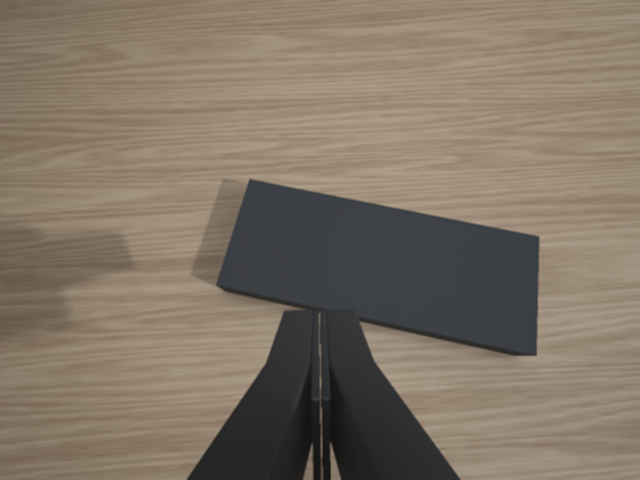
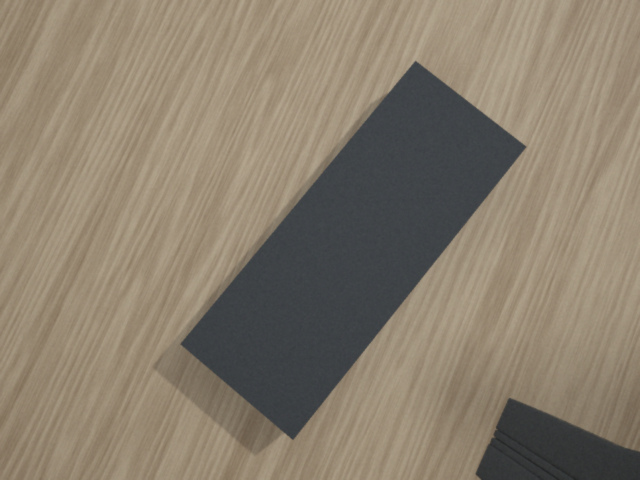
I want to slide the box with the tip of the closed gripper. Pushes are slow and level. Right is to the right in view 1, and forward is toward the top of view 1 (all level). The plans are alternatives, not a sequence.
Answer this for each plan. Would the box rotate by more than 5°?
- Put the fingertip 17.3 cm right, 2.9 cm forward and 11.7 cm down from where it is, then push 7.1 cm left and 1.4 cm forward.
No
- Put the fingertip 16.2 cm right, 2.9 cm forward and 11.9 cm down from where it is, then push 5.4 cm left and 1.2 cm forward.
No
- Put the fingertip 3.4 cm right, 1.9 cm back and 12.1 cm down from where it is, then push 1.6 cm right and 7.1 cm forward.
Yes
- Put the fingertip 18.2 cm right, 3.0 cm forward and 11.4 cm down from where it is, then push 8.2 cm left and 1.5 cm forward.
No
